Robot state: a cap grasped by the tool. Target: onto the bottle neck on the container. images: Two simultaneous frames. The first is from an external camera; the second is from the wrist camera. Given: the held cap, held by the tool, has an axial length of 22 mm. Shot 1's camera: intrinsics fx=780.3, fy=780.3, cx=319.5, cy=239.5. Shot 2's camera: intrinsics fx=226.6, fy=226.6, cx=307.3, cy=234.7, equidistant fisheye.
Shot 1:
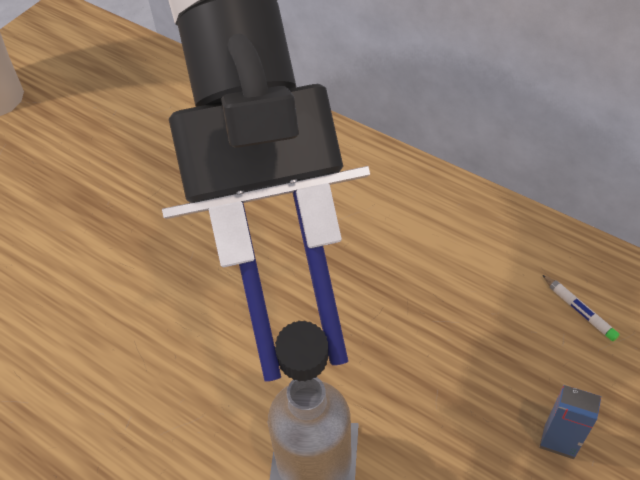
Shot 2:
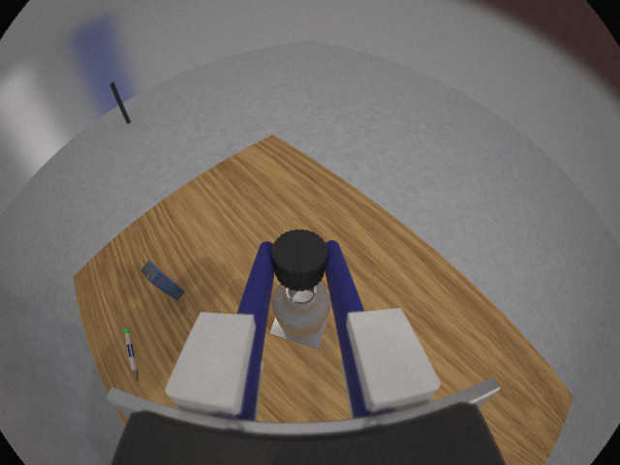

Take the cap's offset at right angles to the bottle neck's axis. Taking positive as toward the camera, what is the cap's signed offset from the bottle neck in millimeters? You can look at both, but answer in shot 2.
+1 mm
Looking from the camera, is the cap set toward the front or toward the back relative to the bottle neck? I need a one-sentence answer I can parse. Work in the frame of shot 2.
It is set toward the front.
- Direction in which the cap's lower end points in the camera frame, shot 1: [0.01, 0.46, 0.89]
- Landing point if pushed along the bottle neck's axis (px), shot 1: [306, 389]
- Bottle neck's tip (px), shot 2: [301, 289]
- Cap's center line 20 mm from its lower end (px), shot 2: [299, 251]
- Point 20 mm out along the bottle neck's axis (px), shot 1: [304, 378]
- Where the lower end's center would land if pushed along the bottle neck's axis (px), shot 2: [300, 291]
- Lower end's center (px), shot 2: [299, 269]
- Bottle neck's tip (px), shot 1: [305, 391]
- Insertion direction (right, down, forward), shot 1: [0.04, 0.60, 0.80]
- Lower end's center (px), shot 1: [302, 356]
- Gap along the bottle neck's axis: 47 mm
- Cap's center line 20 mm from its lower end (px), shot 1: [301, 346]
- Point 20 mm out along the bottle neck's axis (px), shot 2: [300, 281]
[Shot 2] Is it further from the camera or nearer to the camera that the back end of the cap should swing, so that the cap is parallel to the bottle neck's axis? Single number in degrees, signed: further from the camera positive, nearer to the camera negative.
-10
